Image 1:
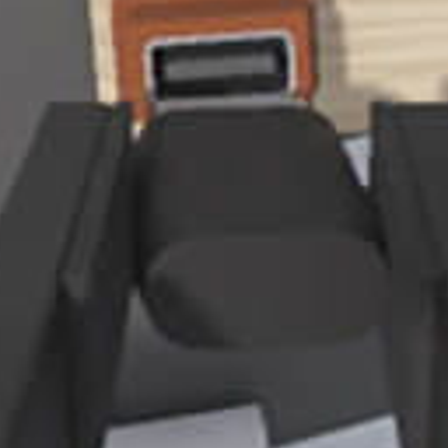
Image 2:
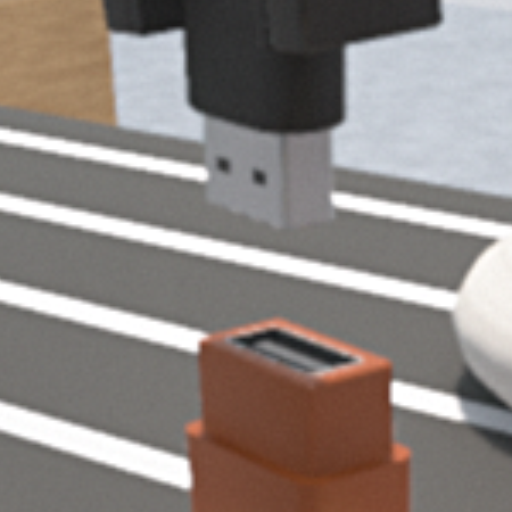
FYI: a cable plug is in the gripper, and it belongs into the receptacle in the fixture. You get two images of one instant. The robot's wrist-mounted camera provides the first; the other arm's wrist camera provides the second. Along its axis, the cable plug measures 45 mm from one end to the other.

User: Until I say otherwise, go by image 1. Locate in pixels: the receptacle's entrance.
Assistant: (220, 68)
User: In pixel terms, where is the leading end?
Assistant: (231, 128)
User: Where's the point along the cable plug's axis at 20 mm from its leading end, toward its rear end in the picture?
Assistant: (244, 187)
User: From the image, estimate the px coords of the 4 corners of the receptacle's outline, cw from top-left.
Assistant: (148, 44), (288, 34), (291, 92), (153, 102)
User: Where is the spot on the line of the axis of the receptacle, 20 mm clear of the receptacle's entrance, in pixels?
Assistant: (231, 115)
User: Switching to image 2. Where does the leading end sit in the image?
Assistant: (269, 211)
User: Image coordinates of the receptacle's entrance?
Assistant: (293, 349)
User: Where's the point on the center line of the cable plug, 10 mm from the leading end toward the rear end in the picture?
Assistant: (265, 114)
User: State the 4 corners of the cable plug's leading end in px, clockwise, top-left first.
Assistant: (204, 201), (254, 192), (337, 221), (285, 231)
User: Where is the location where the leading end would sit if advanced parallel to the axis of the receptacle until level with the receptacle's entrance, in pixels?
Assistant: (275, 354)
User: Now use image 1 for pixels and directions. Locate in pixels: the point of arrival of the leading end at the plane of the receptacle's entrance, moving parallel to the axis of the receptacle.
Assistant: (223, 89)
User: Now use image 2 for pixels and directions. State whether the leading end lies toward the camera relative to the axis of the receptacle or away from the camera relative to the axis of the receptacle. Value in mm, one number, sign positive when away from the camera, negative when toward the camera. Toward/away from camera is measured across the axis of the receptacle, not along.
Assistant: -1.7
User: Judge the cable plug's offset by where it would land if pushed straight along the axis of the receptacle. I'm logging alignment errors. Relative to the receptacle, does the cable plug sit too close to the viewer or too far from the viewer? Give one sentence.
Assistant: It sits too close to the viewer.
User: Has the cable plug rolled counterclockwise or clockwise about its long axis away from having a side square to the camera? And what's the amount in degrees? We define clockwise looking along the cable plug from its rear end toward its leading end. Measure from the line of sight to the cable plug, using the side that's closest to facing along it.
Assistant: 33 degrees counterclockwise
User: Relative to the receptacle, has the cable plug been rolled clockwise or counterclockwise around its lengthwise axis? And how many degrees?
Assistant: 3 degrees clockwise
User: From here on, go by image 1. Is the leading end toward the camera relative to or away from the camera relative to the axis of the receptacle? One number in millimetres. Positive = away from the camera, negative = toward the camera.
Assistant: 2.6
